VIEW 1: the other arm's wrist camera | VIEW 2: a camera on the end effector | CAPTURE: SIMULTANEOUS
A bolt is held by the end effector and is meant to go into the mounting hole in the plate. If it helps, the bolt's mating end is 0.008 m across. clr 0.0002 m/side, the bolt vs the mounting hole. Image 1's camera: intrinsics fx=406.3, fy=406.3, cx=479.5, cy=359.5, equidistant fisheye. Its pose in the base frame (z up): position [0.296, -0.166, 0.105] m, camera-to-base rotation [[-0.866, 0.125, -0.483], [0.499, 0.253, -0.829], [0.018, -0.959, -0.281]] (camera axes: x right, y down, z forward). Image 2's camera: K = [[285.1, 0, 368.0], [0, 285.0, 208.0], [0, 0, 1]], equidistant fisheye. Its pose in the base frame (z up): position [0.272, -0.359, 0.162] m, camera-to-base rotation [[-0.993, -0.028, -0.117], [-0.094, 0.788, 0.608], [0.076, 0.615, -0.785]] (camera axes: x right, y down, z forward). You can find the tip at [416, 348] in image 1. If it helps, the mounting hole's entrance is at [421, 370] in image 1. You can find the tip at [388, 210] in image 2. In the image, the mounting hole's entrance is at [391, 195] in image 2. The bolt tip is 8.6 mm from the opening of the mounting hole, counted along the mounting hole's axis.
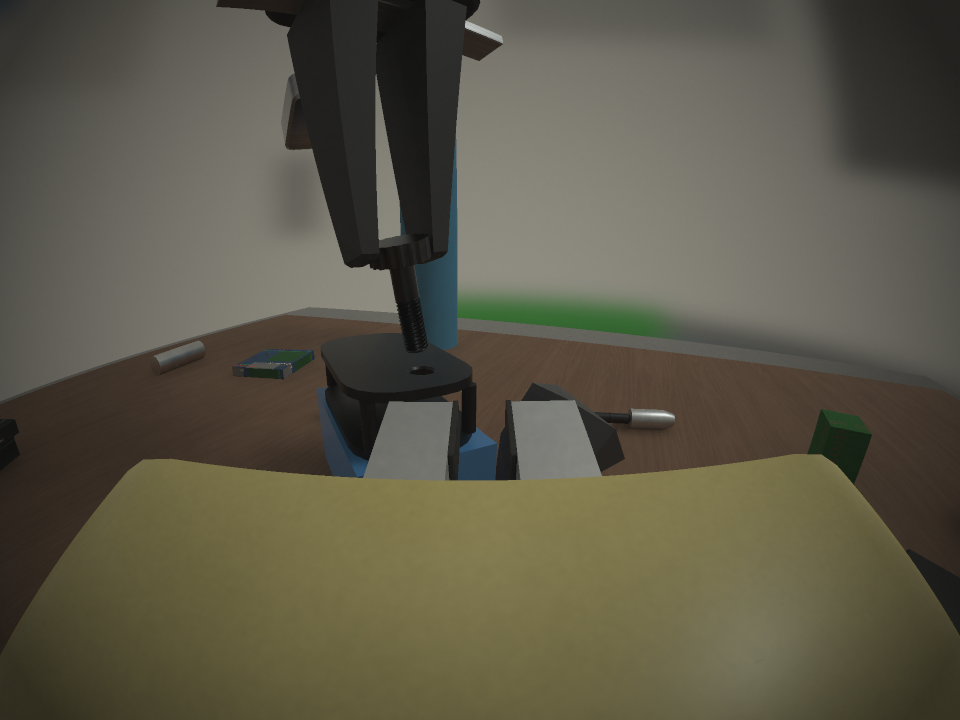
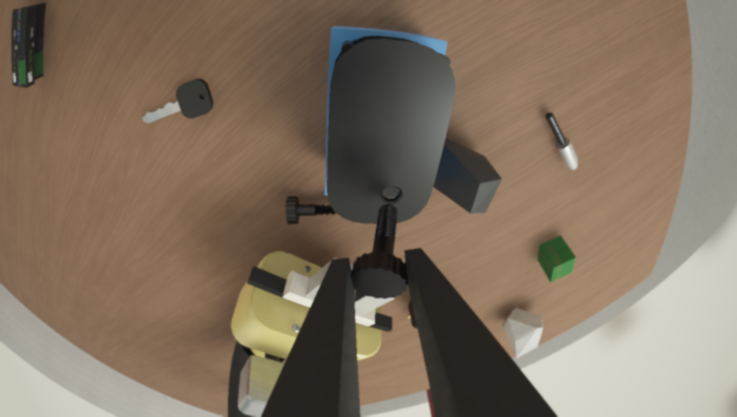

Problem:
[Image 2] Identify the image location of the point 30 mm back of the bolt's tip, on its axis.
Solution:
[380, 269]

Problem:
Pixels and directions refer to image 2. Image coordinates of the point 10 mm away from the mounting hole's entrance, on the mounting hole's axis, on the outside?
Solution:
[395, 209]

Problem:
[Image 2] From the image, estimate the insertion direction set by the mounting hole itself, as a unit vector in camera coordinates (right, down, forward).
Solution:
[-0.08, -0.61, 0.78]

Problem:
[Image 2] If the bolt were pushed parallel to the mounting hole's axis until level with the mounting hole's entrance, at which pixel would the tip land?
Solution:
[385, 198]

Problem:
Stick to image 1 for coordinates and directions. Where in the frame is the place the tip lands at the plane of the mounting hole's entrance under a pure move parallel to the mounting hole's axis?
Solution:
[417, 372]

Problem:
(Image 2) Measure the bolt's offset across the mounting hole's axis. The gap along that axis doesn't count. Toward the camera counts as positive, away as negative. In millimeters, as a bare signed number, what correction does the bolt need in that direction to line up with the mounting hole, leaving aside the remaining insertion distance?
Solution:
1.1

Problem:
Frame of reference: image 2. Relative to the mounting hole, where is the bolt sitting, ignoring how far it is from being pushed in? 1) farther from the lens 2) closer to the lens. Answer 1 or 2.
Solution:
1

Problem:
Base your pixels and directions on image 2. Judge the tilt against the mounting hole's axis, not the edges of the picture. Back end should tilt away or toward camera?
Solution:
toward

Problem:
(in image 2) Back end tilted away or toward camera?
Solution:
away

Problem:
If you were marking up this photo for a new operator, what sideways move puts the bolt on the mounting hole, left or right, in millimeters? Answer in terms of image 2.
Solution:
Right, 2.8 mm

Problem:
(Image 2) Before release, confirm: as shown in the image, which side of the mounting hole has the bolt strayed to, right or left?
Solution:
Left

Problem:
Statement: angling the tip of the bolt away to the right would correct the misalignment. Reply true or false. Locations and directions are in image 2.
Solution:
false
